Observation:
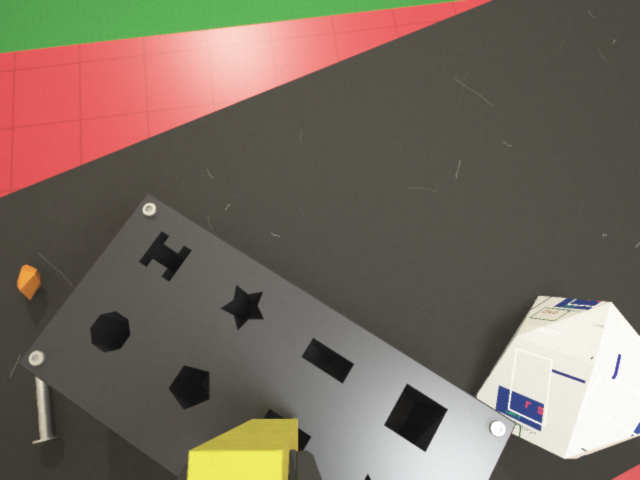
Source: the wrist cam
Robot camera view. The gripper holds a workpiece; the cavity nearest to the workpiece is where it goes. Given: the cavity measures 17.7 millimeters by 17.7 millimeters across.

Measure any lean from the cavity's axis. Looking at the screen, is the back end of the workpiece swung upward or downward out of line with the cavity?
upward
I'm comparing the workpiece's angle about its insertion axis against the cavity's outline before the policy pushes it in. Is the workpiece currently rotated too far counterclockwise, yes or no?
Yes.
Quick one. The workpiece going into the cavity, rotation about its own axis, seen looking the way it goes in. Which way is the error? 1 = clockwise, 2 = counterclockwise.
2
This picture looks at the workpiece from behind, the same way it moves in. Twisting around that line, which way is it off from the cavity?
Counterclockwise.
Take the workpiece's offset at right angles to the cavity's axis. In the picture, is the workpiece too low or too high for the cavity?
It's too high in the picture.
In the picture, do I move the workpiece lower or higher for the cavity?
Move it lower in the picture.
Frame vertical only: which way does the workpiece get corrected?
Toward the bottom
